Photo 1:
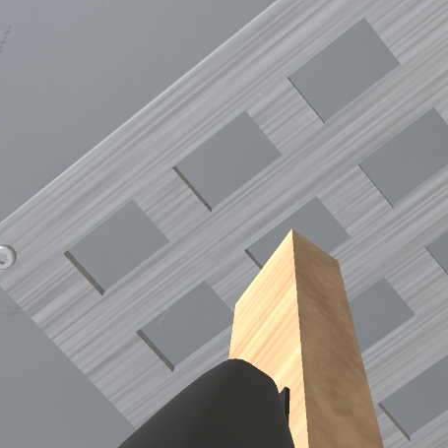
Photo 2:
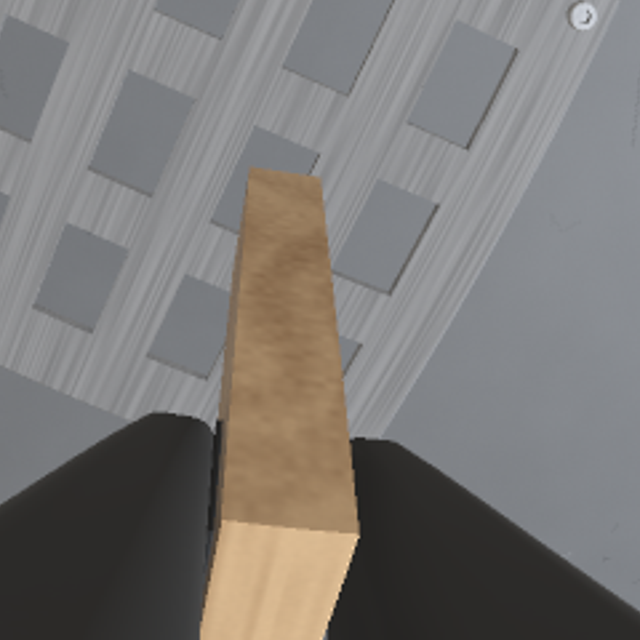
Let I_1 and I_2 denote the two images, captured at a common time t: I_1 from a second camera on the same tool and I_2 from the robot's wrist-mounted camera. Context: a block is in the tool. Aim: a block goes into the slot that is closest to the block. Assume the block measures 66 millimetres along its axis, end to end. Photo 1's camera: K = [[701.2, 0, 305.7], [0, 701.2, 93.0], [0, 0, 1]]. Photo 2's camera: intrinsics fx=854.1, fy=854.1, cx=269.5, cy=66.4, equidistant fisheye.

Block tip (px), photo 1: (286, 282)
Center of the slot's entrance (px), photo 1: (298, 244)
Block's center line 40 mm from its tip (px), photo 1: (292, 417)
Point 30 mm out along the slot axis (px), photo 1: (296, 323)
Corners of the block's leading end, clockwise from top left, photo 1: (291, 228), (338, 260), (282, 334), (235, 303)
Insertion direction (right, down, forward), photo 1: [0.00, -0.20, 0.98]
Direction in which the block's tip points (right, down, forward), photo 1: [-0.05, -0.13, 0.99]
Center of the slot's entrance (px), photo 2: (264, 189)
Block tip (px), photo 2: (275, 224)
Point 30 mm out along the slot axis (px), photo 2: (262, 266)
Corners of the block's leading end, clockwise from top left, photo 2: (249, 166), (320, 177), (300, 279), (232, 269)
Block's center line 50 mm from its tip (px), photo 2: (273, 463)
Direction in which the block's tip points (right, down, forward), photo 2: [0.01, -0.27, 0.96]
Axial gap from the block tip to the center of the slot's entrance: 17 mm
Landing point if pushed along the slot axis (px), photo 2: (275, 185)
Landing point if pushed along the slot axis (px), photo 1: (289, 243)
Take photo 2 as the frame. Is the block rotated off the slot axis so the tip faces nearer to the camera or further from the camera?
Nearer
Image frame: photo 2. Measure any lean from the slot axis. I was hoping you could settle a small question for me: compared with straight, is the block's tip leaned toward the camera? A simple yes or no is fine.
Yes
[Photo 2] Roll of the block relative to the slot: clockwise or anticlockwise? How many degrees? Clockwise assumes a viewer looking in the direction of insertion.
Anticlockwise, 15.2°
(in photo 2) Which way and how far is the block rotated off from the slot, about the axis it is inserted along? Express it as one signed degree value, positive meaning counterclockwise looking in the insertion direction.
+15.2°
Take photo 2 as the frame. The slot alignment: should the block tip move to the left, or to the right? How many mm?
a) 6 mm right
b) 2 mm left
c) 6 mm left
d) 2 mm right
b
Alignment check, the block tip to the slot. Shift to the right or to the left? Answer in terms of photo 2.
Left
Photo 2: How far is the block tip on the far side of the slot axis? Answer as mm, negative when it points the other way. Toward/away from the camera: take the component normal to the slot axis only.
-1
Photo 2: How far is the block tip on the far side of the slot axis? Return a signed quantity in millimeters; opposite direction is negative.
-1
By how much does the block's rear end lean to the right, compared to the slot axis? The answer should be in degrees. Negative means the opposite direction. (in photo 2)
-0.6
